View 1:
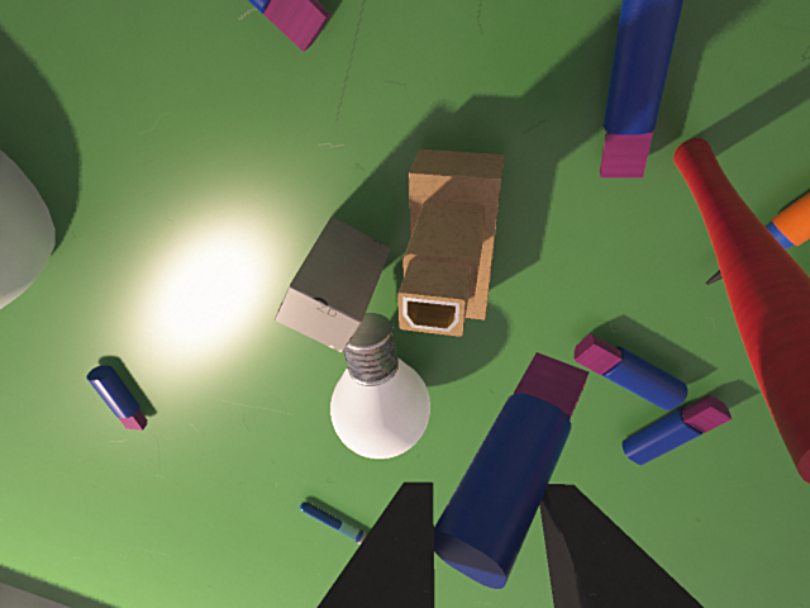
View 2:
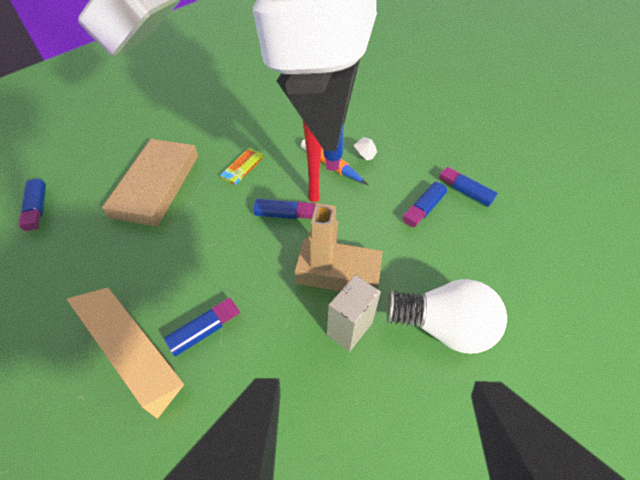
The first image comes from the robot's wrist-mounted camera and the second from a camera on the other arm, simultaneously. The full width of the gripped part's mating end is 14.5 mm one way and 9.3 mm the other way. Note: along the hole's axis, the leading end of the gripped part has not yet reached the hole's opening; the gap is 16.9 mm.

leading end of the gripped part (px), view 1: [559, 372]
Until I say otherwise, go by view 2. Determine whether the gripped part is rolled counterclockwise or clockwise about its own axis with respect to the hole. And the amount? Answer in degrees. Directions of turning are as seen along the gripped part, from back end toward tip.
0.0°
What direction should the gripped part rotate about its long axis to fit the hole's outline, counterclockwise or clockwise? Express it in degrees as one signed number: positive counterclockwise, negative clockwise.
0.0
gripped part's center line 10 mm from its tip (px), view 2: [333, 155]
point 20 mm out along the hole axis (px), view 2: [324, 196]
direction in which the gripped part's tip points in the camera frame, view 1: [0.51, -0.56, 0.65]
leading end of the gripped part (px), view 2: [334, 162]
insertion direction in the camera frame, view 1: [0.18, -0.65, 0.74]
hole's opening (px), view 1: [430, 315]
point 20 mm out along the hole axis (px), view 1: [419, 362]
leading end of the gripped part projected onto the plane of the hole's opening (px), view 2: [333, 178]
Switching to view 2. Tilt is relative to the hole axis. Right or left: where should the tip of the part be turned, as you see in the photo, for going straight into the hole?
left
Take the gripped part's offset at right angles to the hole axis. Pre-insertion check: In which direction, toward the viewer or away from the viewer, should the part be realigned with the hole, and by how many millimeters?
Toward the viewer, 38 mm
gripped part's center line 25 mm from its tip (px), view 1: [526, 439]
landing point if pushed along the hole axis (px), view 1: [557, 331]
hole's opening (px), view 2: [323, 215]
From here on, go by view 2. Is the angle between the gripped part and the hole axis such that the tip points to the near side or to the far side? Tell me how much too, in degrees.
19.9° to the far side
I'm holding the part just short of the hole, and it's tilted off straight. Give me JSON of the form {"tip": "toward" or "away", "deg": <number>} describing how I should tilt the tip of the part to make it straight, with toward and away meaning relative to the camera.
{"tip": "toward", "deg": 19.9}
